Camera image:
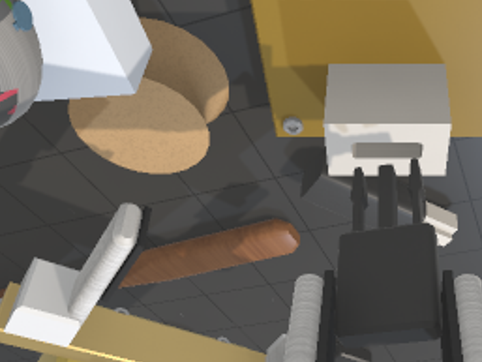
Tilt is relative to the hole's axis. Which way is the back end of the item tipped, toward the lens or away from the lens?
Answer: Away from the lens

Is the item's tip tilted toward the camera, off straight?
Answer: Yes.

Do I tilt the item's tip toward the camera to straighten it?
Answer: No.

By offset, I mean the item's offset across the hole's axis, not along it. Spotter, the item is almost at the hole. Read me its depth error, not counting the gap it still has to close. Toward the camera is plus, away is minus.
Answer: +2.7 mm

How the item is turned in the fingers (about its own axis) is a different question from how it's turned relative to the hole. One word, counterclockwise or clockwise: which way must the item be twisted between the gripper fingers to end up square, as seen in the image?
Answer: clockwise

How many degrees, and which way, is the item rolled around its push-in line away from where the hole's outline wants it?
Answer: 13° counterclockwise.

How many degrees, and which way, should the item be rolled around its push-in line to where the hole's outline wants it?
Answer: 13° clockwise.
